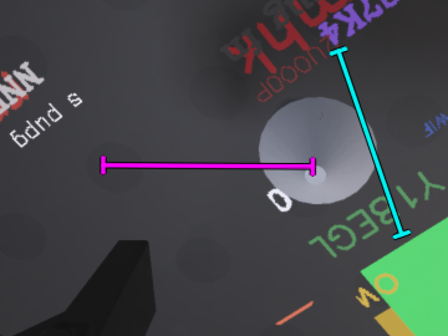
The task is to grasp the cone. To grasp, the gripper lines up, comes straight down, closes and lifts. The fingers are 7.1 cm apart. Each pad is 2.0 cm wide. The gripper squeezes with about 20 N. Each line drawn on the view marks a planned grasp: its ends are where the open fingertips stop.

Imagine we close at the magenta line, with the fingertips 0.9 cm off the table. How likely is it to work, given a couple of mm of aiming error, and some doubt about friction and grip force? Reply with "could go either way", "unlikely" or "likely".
unlikely
